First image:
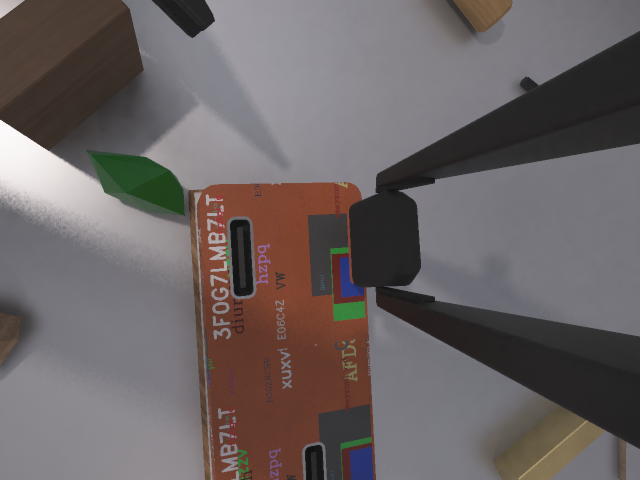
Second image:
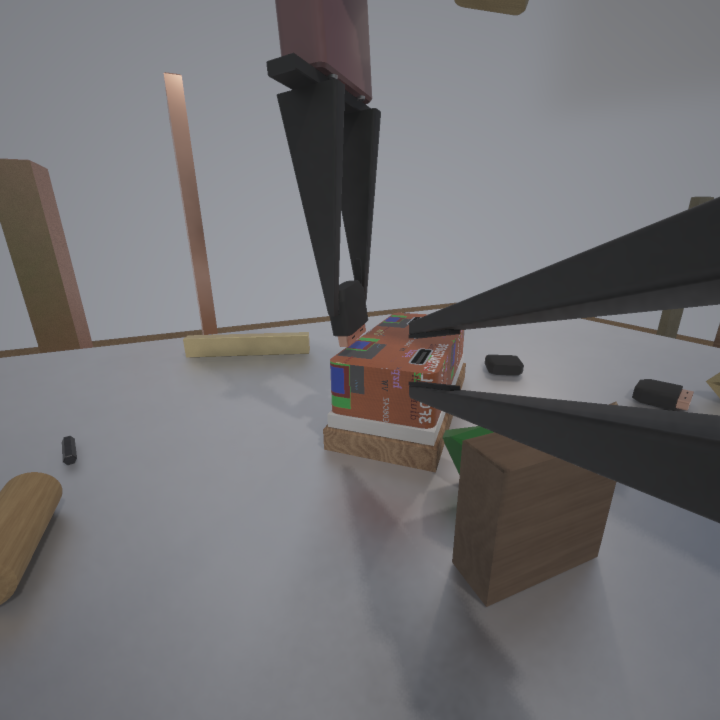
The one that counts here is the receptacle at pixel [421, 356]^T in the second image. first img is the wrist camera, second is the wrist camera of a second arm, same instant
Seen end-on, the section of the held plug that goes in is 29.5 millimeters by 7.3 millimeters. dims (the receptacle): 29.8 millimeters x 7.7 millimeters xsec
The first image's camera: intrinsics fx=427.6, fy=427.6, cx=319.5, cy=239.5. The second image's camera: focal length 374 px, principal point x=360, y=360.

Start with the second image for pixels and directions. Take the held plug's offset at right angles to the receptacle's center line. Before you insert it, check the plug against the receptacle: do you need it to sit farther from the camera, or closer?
Closer
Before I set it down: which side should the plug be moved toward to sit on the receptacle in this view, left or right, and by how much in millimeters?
Right, 43 millimeters
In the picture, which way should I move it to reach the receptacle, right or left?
right
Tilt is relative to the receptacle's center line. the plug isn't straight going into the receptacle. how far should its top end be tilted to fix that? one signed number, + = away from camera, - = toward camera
+4.7°
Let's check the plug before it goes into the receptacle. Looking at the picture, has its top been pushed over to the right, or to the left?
Left
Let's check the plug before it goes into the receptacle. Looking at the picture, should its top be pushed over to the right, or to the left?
Right
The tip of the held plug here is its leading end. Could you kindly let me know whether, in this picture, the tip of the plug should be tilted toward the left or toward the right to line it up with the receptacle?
The tip should be tilted toward the left.
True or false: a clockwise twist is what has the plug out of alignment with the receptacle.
True
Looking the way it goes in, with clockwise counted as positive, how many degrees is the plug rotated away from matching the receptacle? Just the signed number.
+3.2
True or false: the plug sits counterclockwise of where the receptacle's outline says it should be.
False.
